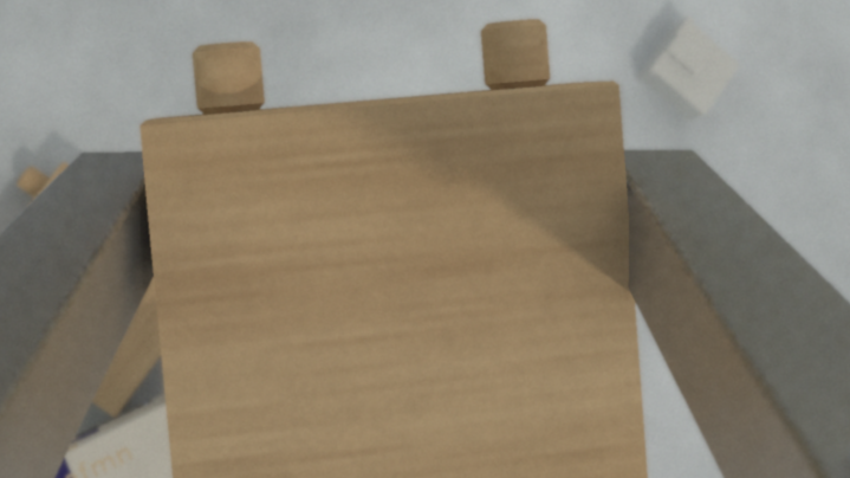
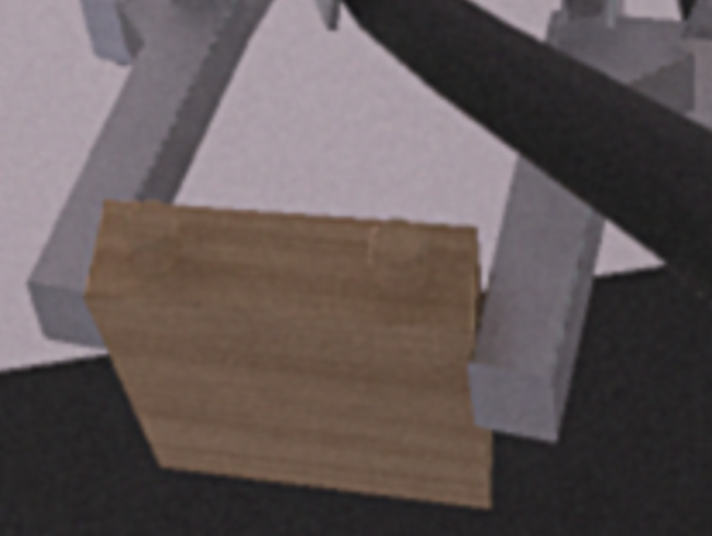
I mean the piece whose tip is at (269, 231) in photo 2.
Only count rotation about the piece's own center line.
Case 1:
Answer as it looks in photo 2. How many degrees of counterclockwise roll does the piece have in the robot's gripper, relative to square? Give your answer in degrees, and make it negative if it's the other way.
7

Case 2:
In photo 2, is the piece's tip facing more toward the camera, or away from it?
toward

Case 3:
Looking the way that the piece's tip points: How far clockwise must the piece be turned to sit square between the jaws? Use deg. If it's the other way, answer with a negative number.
-7
